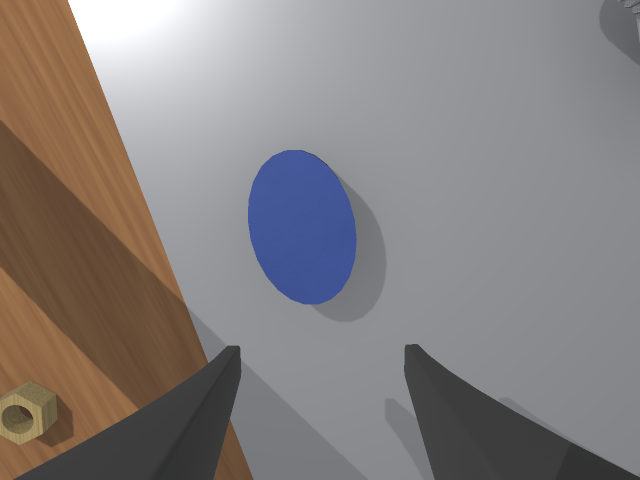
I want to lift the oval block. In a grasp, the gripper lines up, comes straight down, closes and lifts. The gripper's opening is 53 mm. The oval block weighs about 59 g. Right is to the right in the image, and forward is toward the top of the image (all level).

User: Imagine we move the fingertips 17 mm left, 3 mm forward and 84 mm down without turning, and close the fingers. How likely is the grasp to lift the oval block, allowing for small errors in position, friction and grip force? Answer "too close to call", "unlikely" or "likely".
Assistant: unlikely

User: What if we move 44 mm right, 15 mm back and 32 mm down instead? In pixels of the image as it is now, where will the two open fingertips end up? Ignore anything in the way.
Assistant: [366, 360] and [500, 359]

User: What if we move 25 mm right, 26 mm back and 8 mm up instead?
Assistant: [316, 447] and [483, 446]

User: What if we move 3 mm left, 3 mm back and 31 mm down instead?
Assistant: [247, 331] and [382, 330]

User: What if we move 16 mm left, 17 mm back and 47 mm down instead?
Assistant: [224, 348] and [347, 347]

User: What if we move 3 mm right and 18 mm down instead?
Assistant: [257, 337] and [403, 336]
